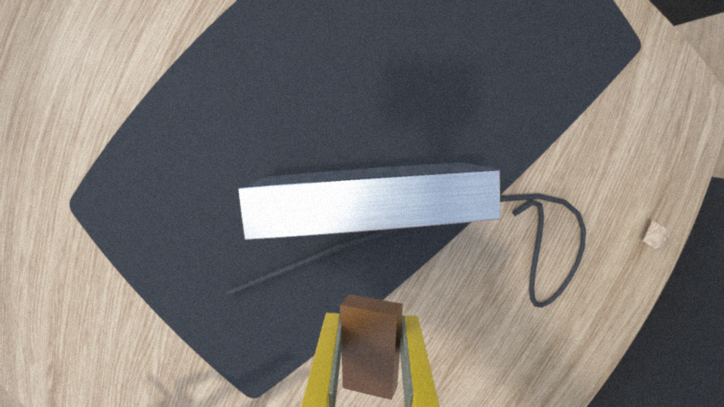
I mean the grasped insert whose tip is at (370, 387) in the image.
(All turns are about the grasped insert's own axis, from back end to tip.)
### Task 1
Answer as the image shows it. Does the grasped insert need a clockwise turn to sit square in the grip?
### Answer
No

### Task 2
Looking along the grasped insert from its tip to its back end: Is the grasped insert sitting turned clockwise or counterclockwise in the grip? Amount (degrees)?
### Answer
18.2 degrees counterclockwise
